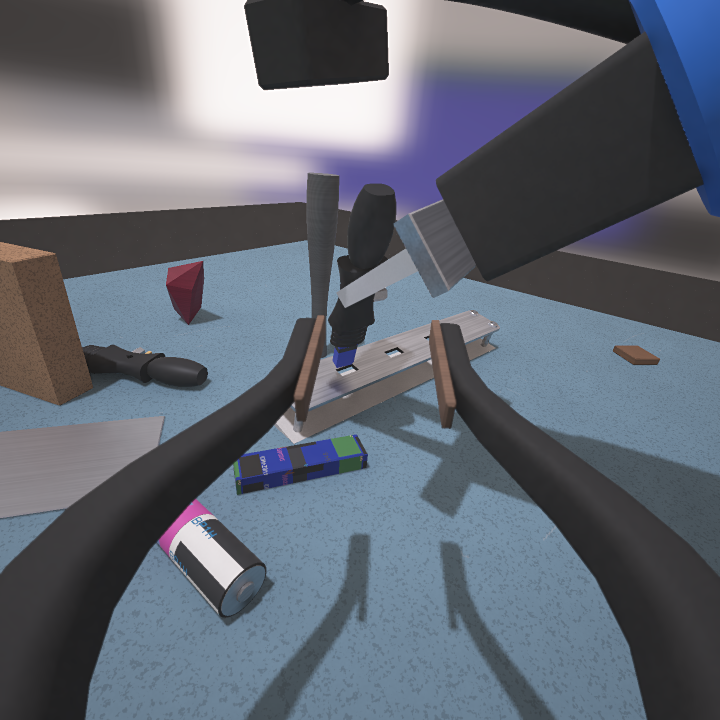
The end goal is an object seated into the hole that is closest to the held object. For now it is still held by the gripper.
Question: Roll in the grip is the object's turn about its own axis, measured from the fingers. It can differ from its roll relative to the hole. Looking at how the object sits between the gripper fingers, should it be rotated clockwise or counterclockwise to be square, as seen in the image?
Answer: Counterclockwise
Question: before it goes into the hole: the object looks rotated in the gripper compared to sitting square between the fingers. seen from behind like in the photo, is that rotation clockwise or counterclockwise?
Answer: clockwise
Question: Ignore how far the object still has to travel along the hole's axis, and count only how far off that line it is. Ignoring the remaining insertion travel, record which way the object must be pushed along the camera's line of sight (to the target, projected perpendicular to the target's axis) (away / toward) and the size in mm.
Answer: Away, 4.7 mm
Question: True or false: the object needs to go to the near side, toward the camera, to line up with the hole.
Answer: False
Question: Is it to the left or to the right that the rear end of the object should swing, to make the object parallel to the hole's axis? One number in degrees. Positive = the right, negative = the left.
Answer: 0
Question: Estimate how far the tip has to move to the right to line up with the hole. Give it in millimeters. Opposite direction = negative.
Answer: 3.3
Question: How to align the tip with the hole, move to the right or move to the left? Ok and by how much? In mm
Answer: right, 3.3 mm
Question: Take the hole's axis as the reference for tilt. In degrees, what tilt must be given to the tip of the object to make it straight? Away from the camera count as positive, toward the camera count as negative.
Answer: -11°
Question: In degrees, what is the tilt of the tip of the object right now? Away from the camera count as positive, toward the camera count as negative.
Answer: +11°
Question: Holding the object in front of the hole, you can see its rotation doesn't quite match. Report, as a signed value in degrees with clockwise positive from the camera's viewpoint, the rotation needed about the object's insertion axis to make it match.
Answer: -12 degrees
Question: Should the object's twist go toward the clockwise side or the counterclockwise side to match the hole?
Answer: counterclockwise
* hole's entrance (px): (347, 369)
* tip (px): (342, 363)
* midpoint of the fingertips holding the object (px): (358, 289)
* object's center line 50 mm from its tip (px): (357, 291)
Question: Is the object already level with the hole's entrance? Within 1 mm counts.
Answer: no
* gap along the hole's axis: 6.7 mm
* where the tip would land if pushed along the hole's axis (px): (340, 373)
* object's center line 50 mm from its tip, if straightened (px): (359, 281)
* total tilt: 11°
